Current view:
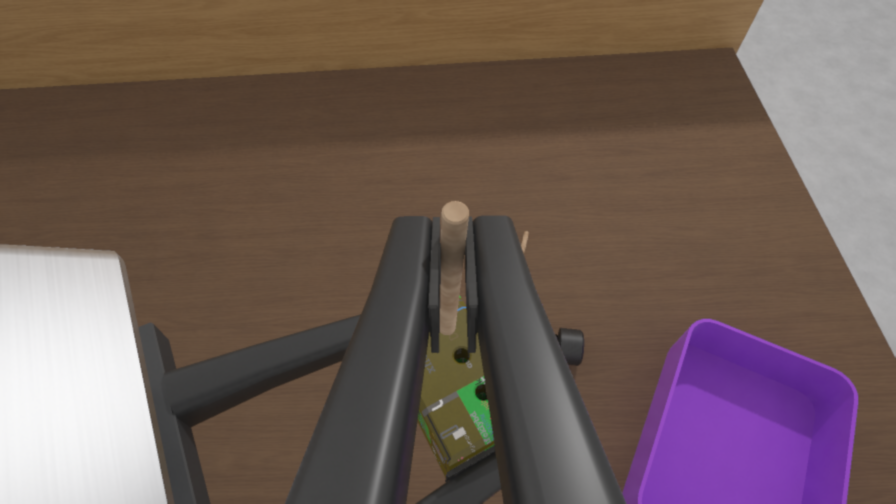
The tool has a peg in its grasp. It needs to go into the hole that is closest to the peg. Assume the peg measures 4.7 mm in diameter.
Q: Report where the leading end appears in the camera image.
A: (446, 327)
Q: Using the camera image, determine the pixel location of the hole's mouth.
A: (461, 355)
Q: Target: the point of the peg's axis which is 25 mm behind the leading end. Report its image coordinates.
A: (449, 292)
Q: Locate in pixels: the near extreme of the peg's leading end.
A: (446, 335)
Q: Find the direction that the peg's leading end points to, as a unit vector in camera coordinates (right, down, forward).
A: [-0.03, 0.46, 0.89]
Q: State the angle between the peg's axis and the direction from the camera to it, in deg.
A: 19
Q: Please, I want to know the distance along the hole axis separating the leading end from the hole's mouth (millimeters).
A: 20
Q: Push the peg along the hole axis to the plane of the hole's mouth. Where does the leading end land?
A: (447, 353)
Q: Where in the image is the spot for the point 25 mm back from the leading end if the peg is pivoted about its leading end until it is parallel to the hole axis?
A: (445, 283)
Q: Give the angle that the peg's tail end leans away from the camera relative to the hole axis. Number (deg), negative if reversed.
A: -5
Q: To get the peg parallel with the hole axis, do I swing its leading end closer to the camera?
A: Yes
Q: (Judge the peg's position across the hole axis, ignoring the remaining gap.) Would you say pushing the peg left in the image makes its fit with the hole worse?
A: Yes
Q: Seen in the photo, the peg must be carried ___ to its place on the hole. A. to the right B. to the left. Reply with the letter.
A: A
